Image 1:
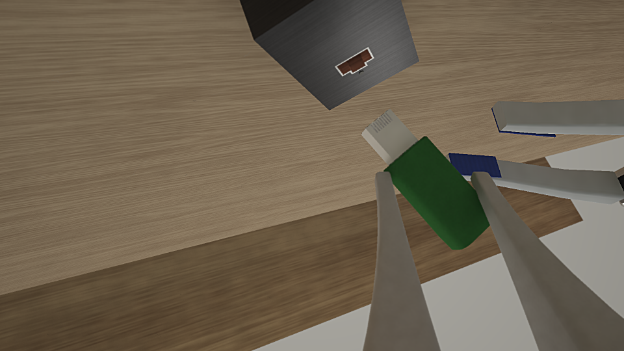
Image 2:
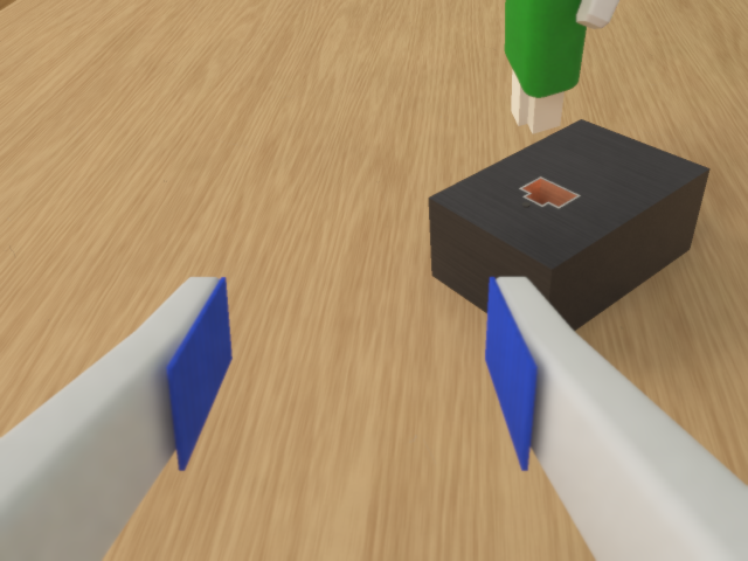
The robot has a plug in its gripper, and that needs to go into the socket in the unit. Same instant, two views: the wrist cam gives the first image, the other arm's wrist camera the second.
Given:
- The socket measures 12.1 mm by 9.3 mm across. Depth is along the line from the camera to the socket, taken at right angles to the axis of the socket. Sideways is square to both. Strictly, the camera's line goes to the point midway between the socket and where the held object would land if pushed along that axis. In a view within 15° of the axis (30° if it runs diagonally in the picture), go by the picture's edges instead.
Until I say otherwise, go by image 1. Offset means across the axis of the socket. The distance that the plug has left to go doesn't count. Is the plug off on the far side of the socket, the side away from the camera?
Yes
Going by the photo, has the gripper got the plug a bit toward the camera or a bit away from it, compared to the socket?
A bit away from the camera, 4 mm.
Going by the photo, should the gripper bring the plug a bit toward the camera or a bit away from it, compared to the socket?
A bit toward the camera, 4 mm.
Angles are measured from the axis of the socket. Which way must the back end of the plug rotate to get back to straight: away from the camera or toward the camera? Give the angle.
Toward the camera, 16.4°
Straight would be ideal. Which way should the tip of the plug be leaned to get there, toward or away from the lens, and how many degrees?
Away from the lens, 16.4°
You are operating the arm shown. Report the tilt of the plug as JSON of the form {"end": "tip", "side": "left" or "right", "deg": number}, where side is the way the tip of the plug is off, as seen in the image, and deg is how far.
{"end": "tip", "side": "left", "deg": 16.6}
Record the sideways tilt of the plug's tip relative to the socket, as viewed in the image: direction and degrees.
Left, 16.6°
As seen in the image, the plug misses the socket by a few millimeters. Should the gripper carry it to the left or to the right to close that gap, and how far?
To the right, 2 mm
